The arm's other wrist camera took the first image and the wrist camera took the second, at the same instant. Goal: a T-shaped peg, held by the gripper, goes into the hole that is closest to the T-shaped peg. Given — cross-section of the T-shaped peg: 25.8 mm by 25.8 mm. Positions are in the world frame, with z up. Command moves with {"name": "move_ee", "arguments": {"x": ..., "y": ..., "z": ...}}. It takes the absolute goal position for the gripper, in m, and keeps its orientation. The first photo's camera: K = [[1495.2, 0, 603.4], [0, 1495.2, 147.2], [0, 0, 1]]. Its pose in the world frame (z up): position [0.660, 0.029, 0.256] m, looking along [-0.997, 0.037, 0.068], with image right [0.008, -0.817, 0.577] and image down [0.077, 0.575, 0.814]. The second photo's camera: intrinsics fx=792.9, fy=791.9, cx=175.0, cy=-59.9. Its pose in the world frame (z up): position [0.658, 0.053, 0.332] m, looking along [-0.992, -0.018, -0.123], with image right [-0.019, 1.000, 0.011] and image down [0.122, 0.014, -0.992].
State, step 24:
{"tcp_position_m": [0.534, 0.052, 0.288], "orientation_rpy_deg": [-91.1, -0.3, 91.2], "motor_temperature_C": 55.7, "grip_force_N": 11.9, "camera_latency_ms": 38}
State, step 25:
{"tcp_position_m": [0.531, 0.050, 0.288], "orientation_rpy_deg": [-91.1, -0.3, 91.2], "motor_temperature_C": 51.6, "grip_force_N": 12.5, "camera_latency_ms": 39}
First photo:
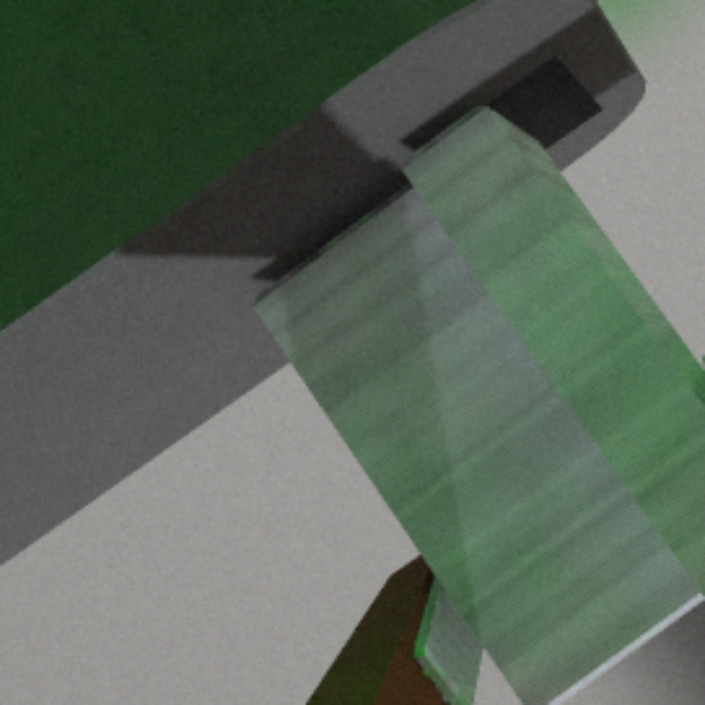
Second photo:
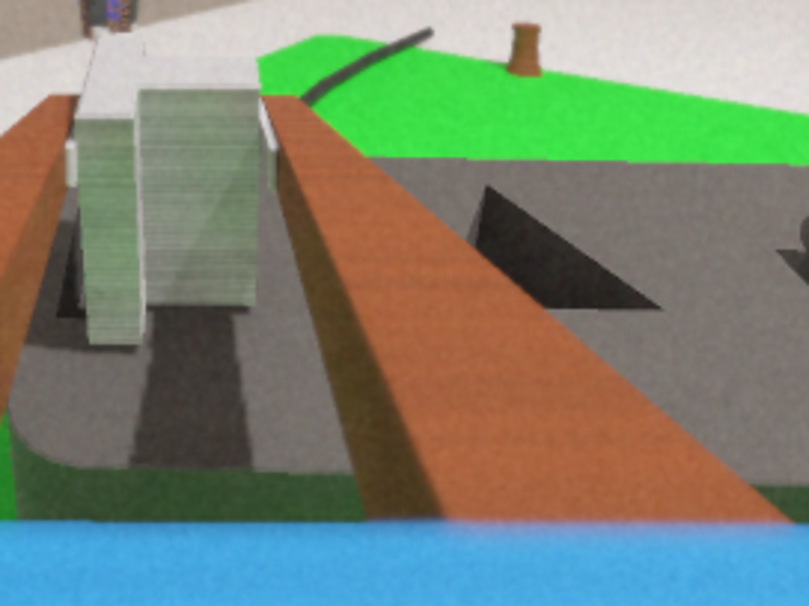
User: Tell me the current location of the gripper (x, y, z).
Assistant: [0.531, 0.050, 0.288]

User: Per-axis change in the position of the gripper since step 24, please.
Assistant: [-0.003, -0.002, 0.000]

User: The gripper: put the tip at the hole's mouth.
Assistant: {"name": "move_ee", "arguments": {"x": 0.523, "y": 0.045, "z": 0.289}}

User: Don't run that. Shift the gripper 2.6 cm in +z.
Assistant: {"name": "move_ee", "arguments": {"x": 0.531, "y": 0.050, "z": 0.314}}

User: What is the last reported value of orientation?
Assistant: [-91.1, -0.3, 91.2]
